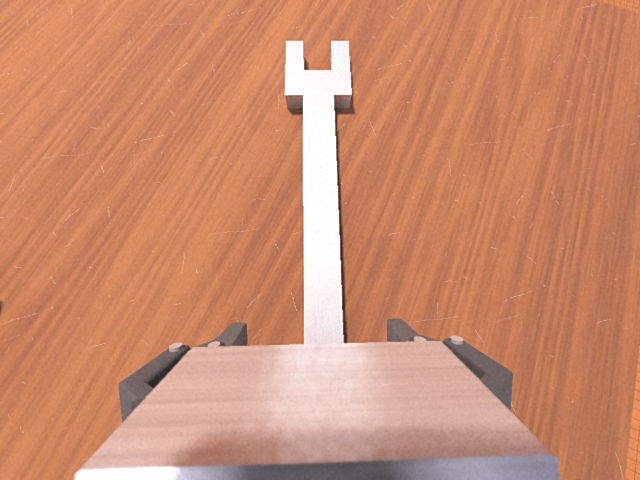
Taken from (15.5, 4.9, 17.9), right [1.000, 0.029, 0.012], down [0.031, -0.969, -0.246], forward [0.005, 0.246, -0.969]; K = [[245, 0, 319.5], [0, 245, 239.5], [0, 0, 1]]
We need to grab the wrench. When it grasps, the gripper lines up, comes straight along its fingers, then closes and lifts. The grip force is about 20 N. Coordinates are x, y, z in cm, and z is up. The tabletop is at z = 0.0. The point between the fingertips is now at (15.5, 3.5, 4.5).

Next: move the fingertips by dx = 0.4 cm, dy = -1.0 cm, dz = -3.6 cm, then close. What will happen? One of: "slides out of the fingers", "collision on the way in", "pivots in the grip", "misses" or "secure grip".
pivots in the grip

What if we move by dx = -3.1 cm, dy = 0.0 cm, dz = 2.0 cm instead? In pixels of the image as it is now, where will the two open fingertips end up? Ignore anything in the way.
(161, 336) and (327, 332)

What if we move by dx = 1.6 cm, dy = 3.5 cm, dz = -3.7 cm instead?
(289, 273) and (392, 271)

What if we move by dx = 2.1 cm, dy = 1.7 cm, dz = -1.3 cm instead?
(292, 300) and (415, 297)
